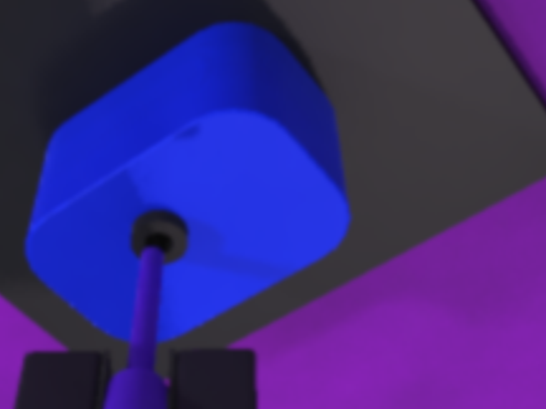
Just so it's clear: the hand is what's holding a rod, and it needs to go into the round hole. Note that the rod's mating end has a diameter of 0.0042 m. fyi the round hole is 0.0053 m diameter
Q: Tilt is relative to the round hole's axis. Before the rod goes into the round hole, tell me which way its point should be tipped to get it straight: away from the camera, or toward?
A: Toward
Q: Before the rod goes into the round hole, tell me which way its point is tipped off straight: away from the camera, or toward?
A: Away
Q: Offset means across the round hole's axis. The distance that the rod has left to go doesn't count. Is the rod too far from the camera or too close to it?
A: Too far from the camera, by 2.9 mm.
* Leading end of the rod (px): (152, 257)
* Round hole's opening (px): (159, 243)
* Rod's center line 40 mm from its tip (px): (140, 374)
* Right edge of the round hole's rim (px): (173, 244)
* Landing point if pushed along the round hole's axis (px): (152, 254)
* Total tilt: 15°
